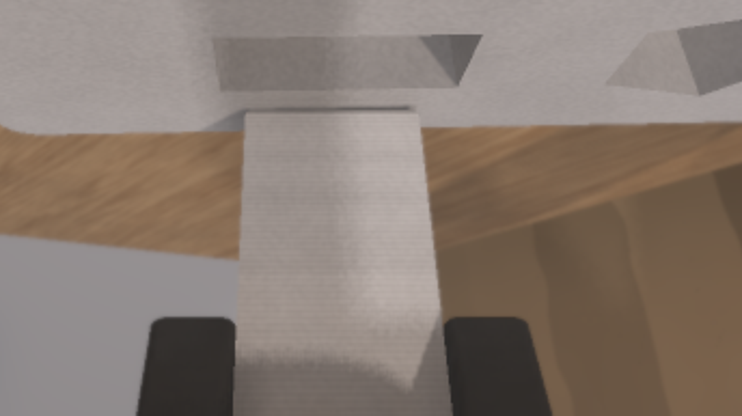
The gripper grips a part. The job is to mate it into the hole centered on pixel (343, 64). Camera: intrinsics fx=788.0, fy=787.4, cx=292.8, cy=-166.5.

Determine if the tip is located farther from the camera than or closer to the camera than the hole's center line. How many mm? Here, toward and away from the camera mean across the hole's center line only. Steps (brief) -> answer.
Tip at [330, 121], hole at [343, 64]
Gap along the axis ≈ 0.7 mm
Pushed straight in, it lands at [330, 115]
Its miss has a component of 50.2 px farther from the camera
Scale that way ≈ 3.1 px/mm
Offset = 50.2 / 3.1 = 16.2 mm
Final answer: Farther, 16.2 mm
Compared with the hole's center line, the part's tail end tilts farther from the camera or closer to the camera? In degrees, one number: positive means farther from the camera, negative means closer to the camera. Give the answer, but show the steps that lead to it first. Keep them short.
Tip at [330, 121]
20 mm back along its center line: [336, 298]
If it were straight, that would be at [340, 301]
The difference has a component of 2.4 px closer to the camera
At about 1.52 px/mm, that's 2.4 / 1.52 = 1.6 mm
Its tail end leans asin(1.6 / 20) = 5° that way, so its tip points farther from the camera
Final answer: -5
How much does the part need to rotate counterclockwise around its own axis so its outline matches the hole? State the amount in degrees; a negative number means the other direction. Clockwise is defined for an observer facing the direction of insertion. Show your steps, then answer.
Across its tip, its midline runs from [252, 121] to [409, 121]
Matched to the hole, that would run from [251, 120] to [409, 121]
So it's rolled about 1° counterclockwise
Final answer: -1
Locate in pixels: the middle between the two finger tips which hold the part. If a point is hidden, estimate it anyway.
[338, 343]
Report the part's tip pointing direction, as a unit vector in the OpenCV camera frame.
[0.00, -0.73, 0.69]
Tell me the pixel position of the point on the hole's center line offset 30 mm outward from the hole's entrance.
[365, 391]
